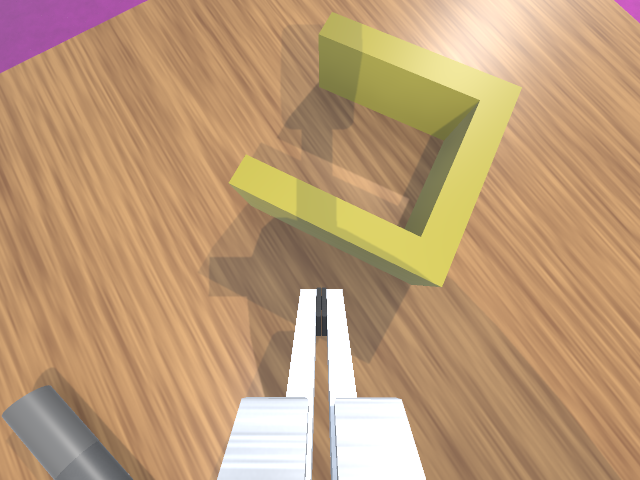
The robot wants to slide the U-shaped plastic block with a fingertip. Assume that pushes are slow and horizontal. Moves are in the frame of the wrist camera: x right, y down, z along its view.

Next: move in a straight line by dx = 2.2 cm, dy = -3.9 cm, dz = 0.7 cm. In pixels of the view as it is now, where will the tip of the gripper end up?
(362, 220)

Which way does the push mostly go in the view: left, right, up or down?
up

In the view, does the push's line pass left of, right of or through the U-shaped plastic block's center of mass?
Through it

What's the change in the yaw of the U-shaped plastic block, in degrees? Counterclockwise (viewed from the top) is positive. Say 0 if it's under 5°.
0
